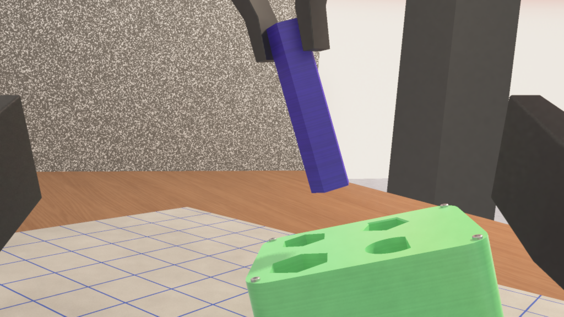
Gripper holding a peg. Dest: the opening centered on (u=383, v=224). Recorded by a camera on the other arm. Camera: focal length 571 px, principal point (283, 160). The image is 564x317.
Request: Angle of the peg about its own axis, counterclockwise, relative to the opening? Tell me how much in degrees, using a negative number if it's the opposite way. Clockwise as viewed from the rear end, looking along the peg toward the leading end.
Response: -20.5

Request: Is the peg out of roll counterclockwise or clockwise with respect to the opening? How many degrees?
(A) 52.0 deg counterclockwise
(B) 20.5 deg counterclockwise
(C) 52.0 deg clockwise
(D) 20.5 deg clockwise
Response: D

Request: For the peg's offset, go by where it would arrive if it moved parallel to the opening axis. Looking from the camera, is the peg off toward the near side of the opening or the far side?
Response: Near side

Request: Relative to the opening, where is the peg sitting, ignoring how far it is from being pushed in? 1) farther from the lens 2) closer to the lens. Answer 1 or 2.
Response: 2

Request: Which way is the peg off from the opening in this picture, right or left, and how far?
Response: Left, 21.8 mm

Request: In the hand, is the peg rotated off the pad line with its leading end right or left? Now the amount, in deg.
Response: right, 4.6 deg

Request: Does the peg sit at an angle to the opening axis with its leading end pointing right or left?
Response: right
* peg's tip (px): (331, 187)
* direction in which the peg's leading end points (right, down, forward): [0.27, 0.96, 0.08]
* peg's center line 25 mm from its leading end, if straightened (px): (321, 139)
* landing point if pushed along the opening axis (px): (342, 236)
